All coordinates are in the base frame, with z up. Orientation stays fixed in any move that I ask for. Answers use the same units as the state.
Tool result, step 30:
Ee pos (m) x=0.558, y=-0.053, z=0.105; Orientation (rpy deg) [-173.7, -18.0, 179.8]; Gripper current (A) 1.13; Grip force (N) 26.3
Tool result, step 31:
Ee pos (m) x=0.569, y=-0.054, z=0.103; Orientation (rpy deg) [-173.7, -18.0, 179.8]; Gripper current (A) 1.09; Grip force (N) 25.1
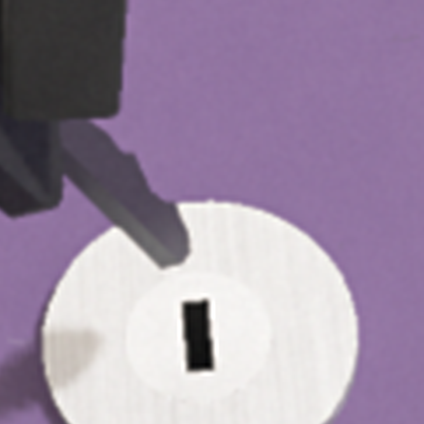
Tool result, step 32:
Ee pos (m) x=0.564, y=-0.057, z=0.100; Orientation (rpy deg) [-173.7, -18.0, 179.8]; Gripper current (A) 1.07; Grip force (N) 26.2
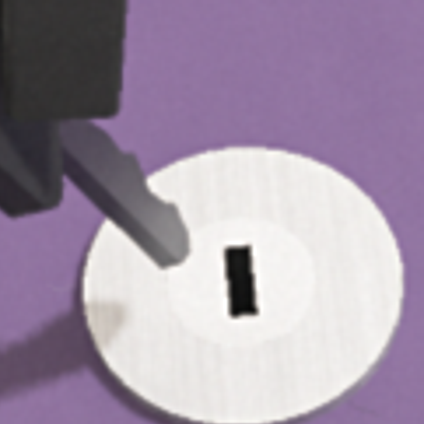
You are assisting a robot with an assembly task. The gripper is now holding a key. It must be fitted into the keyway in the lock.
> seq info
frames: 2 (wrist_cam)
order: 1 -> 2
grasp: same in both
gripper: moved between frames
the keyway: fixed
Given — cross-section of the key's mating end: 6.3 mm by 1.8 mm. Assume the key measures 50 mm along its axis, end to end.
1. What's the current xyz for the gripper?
x=0.564, y=-0.057, z=0.100
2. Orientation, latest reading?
[-173.7, -18.0, 179.8]
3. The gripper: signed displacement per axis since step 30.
x=0.006, y=-0.004, z=-0.005
